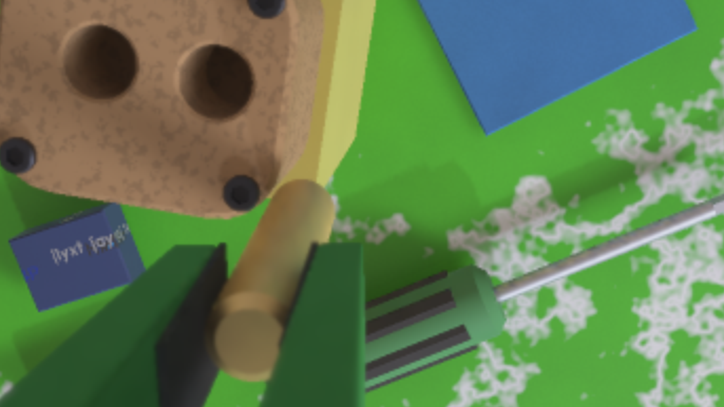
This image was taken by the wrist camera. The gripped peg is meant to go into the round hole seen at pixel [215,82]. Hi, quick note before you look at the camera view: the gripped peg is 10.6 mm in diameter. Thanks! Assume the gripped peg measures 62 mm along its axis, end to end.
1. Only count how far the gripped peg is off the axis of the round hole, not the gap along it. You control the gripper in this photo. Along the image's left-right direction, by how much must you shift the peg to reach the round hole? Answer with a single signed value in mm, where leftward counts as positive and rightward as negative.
+13.5 mm
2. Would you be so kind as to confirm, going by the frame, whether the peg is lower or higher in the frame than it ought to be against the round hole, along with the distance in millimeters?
Lower, 20.3 mm
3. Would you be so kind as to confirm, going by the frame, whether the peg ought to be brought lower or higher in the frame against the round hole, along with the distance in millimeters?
Higher, 20.3 mm
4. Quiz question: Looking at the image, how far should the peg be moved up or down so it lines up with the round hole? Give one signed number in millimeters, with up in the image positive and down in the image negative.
+20.3 mm
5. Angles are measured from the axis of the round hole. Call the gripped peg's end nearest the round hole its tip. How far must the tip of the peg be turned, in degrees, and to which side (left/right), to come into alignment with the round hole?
2 degrees, right
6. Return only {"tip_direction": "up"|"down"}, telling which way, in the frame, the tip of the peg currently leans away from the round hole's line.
{"tip_direction": "up"}
